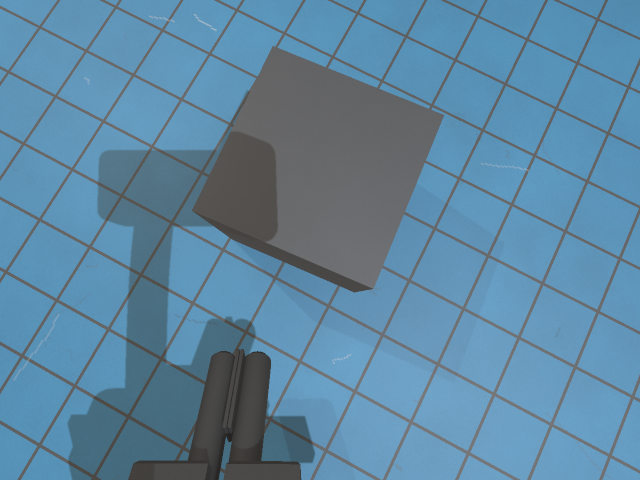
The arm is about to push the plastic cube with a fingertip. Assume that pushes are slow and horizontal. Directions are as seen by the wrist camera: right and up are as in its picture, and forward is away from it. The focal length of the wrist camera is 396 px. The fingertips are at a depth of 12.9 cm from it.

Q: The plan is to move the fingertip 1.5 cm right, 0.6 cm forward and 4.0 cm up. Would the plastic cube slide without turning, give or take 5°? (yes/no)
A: yes
